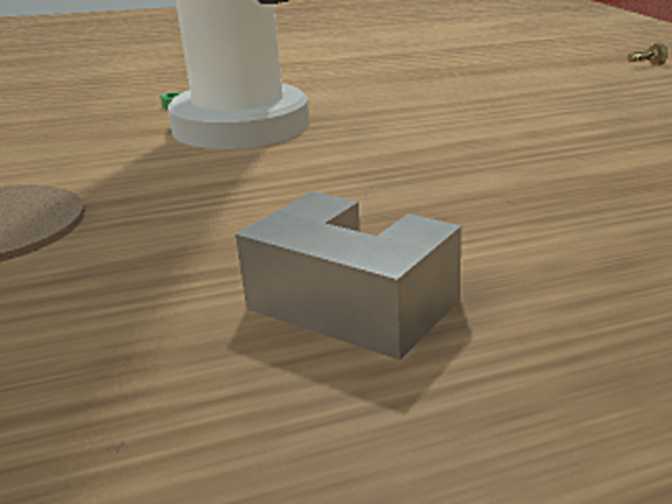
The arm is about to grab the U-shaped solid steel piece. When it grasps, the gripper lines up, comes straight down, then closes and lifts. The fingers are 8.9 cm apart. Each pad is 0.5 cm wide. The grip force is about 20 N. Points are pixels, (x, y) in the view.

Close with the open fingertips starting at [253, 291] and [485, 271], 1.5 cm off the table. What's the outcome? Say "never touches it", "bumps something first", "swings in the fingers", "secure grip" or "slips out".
slips out
